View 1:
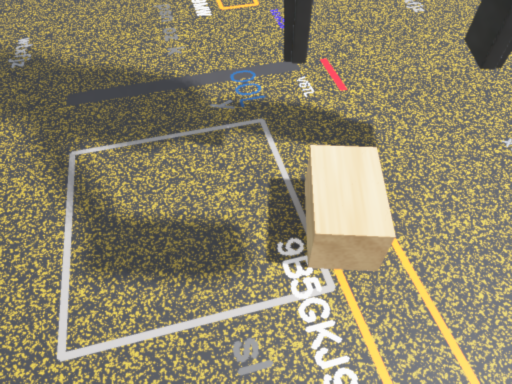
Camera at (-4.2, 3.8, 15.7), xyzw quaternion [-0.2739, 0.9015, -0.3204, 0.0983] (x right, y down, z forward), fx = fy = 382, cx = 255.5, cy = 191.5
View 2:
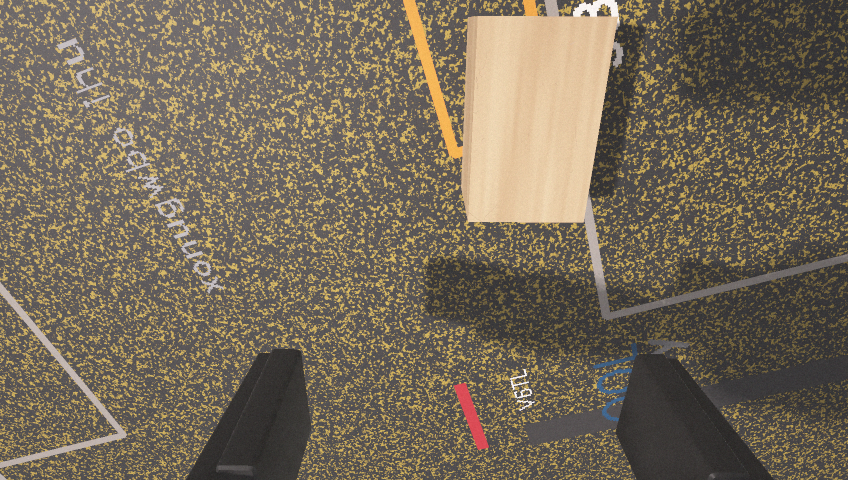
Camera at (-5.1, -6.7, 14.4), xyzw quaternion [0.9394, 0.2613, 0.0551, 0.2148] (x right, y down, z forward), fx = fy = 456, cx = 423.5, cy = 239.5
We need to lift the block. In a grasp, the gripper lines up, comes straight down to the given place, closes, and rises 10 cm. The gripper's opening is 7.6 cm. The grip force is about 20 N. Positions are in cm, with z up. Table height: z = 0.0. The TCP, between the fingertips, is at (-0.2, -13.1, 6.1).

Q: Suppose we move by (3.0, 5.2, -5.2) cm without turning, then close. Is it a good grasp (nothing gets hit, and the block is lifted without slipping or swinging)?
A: No.

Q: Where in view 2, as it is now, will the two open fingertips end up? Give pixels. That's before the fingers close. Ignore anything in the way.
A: (502, 199) and (745, 202)

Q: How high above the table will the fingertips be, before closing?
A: 0.9 cm

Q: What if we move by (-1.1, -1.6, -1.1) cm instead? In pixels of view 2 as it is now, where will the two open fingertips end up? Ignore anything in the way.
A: (253, 383) and (534, 387)

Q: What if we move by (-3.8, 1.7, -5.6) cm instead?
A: (264, 180) and (502, 183)

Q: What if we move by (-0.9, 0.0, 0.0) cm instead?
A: (271, 375) and (594, 379)

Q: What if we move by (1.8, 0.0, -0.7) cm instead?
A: (375, 398) and (666, 402)

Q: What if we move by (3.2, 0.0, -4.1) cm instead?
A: (422, 338) and (648, 341)

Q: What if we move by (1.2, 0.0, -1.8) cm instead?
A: (361, 361) and (632, 365)

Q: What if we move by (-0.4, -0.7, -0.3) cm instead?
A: (284, 393) and (587, 397)
